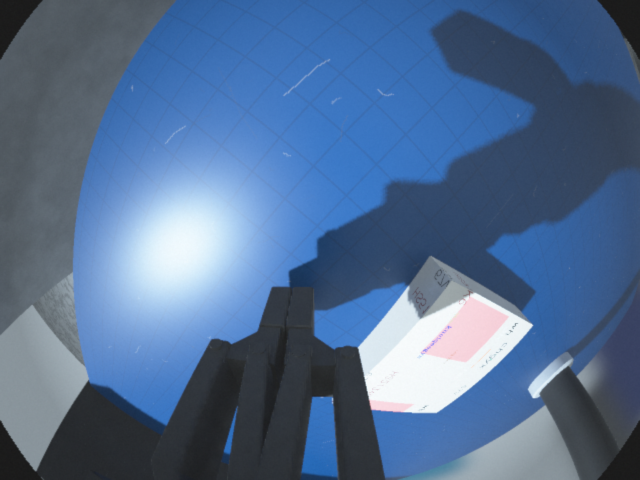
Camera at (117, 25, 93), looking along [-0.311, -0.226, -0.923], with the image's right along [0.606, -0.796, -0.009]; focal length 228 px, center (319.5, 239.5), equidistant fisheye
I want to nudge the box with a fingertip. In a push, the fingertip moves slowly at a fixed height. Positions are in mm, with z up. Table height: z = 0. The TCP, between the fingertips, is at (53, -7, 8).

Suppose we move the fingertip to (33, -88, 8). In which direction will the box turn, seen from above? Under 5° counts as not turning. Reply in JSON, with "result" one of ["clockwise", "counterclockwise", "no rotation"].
{"result": "counterclockwise"}

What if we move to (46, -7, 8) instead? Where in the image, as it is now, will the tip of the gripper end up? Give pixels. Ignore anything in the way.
(285, 316)

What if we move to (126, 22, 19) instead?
(347, 137)
